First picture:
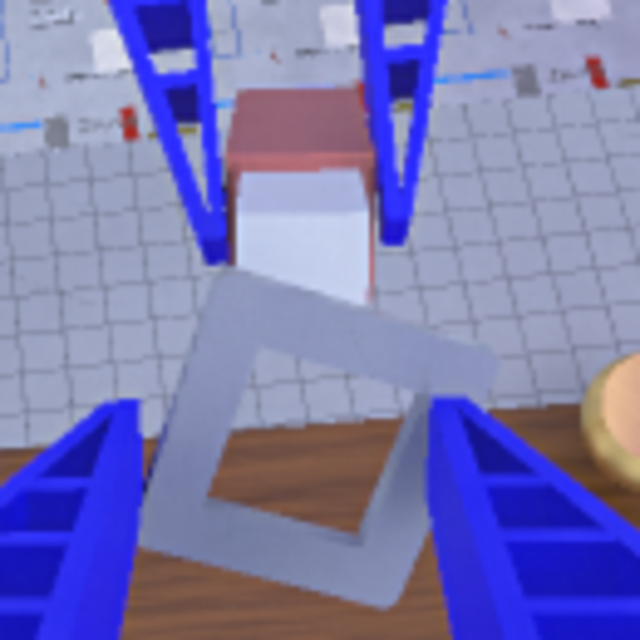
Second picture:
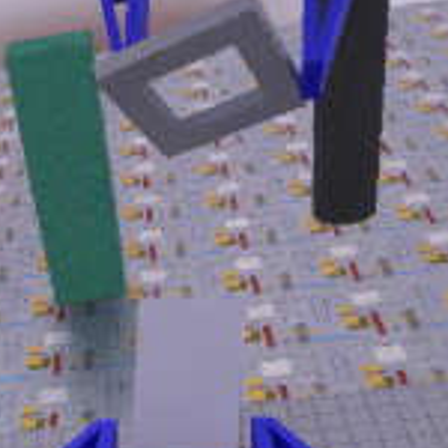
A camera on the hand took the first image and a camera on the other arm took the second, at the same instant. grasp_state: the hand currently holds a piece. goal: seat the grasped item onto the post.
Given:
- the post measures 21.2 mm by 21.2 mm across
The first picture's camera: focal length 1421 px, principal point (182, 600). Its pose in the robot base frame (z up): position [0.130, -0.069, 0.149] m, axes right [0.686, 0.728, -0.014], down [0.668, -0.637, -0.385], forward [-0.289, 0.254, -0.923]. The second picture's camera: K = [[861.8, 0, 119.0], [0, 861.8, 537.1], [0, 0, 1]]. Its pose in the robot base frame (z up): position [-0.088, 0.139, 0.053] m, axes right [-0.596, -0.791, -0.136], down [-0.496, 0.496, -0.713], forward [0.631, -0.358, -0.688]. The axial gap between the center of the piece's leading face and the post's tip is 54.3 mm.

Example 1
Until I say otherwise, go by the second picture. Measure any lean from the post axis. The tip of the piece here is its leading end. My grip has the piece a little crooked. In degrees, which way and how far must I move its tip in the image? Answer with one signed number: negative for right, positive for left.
8°
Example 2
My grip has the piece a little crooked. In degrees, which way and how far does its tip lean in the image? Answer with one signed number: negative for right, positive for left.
-8°
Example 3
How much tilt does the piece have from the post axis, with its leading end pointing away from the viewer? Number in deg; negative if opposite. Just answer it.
-2
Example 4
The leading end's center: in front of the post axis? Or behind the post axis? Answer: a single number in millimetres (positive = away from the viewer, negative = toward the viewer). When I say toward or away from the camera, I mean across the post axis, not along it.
+6
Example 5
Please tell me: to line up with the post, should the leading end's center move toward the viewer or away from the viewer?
Toward
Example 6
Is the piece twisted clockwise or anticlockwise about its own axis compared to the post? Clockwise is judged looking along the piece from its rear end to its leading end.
Clockwise
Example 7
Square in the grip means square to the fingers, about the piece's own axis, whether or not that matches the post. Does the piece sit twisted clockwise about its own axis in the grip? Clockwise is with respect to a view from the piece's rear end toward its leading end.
Yes
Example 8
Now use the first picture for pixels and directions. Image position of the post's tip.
(302, 280)
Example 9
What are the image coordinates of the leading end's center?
(307, 439)
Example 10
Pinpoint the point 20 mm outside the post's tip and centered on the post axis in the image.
(303, 316)
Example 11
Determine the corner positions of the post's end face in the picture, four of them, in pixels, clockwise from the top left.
(235, 215), (369, 212), (366, 343), (237, 345)
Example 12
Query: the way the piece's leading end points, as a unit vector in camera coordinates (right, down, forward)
[-0.09, -0.48, 0.87]
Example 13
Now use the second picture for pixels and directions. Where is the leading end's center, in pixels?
(205, 93)
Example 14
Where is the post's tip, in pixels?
(194, 315)
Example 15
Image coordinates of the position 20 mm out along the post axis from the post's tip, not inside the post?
(198, 225)
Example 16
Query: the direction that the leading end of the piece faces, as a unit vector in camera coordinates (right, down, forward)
[0.09, 0.99, -0.13]
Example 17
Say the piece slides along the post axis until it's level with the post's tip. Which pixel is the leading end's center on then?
(195, 325)
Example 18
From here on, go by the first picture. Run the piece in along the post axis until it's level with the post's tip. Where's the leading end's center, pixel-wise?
(302, 318)
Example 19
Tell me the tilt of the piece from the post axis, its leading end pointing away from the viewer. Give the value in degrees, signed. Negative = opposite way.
-2
